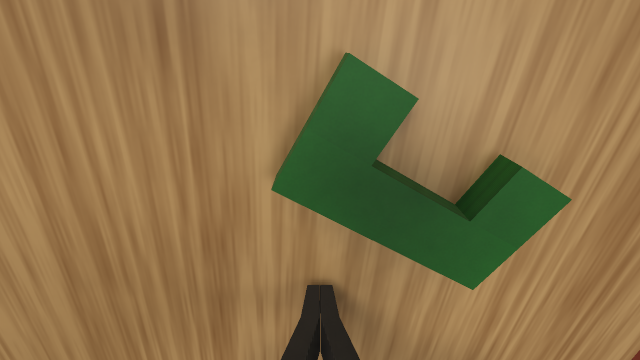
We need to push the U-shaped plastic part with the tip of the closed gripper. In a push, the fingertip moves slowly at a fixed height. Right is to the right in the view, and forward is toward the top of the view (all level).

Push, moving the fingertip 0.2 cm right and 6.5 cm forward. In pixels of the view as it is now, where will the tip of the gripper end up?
(324, 170)

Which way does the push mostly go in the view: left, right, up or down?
up

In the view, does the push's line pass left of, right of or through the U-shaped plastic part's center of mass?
Left of it

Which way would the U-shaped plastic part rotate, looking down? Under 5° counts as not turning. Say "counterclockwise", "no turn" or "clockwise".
clockwise
